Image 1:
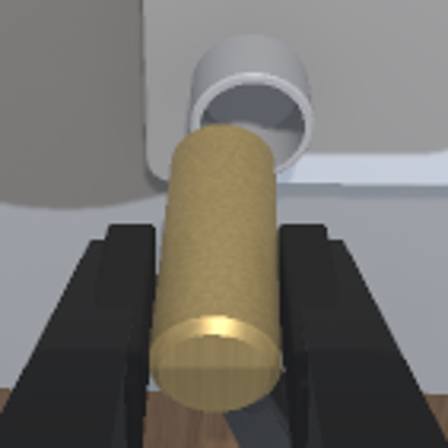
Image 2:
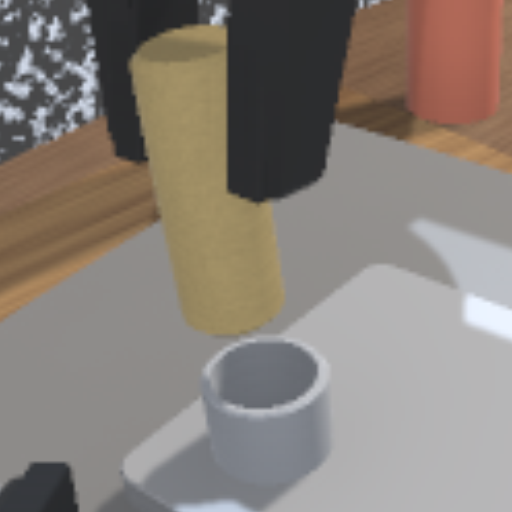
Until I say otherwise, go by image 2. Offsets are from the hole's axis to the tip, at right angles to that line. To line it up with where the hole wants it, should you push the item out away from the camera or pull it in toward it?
Pull in
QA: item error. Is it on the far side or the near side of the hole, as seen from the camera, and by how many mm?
Far side, 3 mm
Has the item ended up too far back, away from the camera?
Yes
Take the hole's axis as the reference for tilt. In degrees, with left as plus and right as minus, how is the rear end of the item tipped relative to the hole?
+3°
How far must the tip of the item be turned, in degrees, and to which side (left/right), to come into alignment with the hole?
3 degrees, left
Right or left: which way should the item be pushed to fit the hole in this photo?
It should be pushed to the right.
